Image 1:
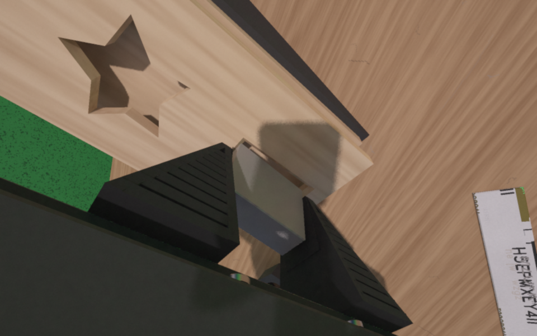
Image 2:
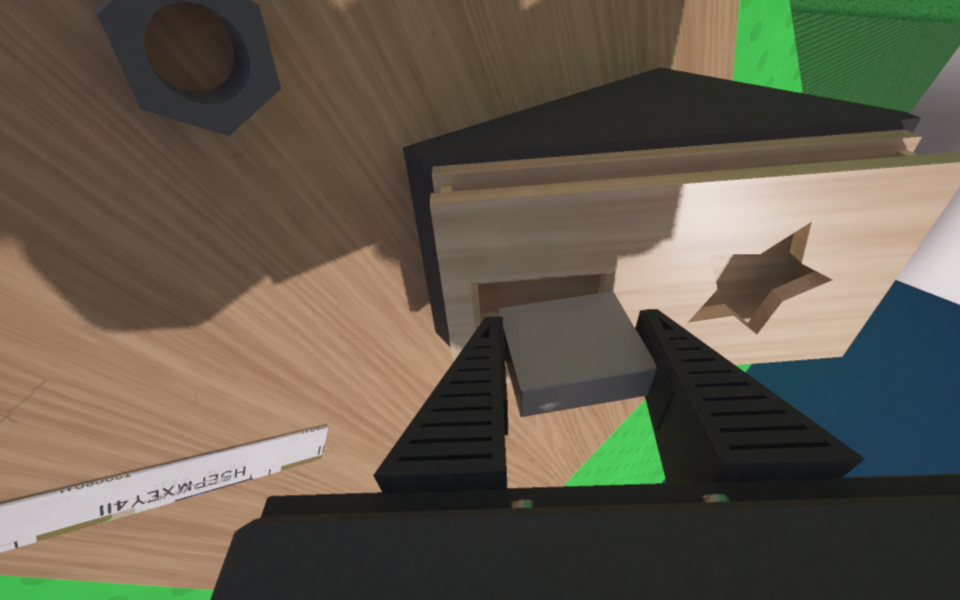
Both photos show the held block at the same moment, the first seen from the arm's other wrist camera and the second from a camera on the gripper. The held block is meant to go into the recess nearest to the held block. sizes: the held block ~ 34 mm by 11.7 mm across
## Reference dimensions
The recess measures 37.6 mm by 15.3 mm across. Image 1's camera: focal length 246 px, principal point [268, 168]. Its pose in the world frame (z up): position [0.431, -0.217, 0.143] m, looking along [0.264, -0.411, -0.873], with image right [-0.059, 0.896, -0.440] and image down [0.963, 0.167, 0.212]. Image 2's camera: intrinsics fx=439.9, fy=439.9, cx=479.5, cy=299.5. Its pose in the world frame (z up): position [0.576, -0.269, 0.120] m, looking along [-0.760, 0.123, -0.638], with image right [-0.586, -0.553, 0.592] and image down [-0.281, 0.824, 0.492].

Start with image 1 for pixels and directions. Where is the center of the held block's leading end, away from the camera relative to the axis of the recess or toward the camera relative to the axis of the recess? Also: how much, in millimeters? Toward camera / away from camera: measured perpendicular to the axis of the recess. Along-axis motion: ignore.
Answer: 3.6 mm toward
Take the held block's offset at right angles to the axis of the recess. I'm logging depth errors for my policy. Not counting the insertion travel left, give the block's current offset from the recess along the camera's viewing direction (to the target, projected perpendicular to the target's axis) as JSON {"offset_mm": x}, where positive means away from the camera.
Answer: {"offset_mm": -3.6}
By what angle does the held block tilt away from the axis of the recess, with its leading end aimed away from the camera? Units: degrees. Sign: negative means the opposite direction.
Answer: +6
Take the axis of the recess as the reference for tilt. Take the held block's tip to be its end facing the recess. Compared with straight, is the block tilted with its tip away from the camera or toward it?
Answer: It's tilted with its tip away from the camera.
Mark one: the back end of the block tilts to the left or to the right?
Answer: left
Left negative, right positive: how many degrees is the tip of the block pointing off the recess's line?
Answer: 3°
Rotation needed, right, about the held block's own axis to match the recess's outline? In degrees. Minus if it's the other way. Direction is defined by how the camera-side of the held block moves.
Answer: 0
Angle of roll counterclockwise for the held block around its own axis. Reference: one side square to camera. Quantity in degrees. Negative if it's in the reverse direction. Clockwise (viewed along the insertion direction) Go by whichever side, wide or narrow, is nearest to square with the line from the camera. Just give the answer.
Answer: -32
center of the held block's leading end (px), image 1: [264, 175]
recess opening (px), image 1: [267, 177]
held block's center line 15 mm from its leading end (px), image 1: [260, 197]
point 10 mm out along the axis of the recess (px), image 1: [266, 193]
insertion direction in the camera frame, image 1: [0.02, -0.60, 0.80]
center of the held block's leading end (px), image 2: [554, 313]
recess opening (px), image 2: [542, 302]
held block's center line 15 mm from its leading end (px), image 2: [570, 351]
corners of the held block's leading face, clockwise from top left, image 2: [497, 307], [612, 290], [607, 318], [499, 335]
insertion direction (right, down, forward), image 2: [-0.05, -0.64, 0.76]
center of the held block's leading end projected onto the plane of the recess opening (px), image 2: [553, 306]
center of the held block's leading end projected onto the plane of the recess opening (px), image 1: [264, 171]
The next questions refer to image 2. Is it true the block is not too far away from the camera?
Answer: No
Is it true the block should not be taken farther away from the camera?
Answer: Yes
